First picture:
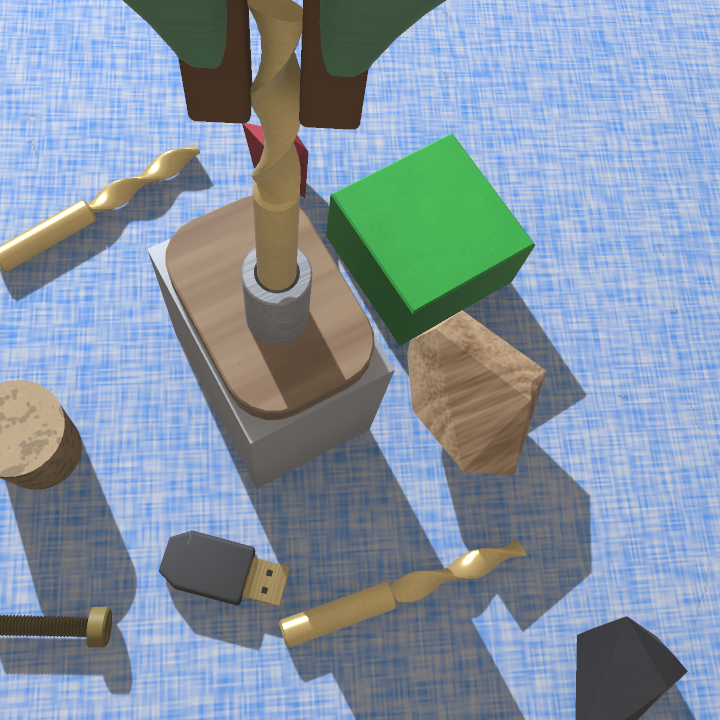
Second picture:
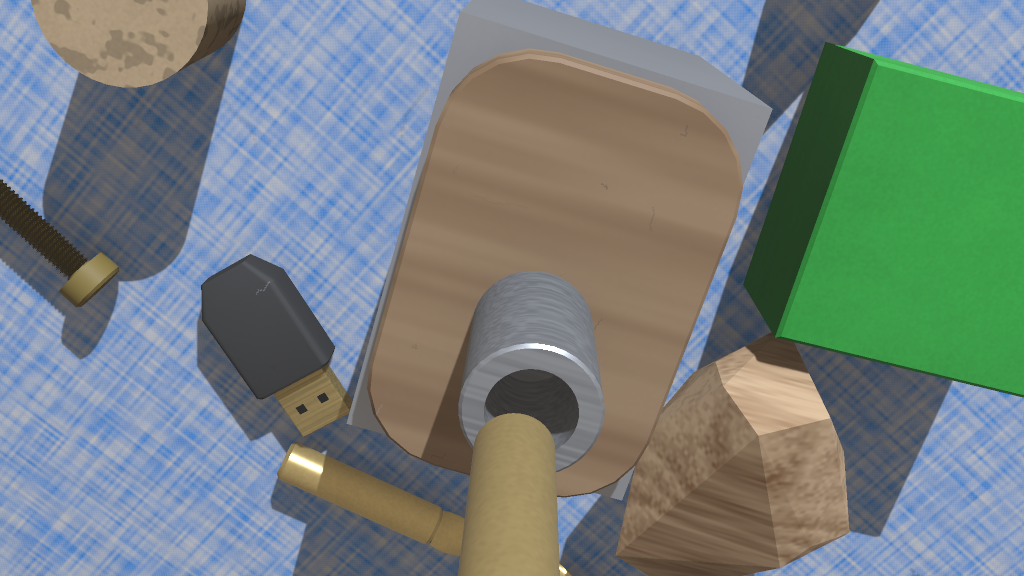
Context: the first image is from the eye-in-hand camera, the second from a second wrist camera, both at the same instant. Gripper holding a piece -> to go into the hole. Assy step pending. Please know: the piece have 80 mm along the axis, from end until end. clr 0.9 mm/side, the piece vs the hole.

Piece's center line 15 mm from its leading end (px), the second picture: (511, 522)
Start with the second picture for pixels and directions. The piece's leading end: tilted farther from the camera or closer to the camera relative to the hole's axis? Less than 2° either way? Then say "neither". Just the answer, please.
neither
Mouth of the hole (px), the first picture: (276, 272)
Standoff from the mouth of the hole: 4.4 mm
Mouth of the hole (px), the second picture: (531, 412)
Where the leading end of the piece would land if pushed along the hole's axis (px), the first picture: (276, 282)
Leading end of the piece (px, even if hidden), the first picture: (276, 273)
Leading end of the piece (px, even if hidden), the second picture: (514, 446)
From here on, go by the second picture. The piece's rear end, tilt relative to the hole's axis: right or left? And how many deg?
0°
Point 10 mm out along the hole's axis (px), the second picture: (530, 456)
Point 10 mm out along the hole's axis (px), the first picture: (276, 252)
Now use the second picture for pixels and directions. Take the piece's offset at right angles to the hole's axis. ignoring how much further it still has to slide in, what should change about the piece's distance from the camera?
make it closer
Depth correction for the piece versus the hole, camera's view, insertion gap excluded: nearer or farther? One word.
nearer
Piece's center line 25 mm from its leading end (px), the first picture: (276, 218)
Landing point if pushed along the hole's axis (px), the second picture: (515, 427)
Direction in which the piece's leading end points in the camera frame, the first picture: [-0.10, 0.33, 0.94]
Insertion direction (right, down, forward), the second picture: [0.02, -0.32, 0.95]
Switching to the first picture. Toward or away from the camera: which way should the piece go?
Away from the camera
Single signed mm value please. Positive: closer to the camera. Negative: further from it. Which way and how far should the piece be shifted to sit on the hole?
-2.5
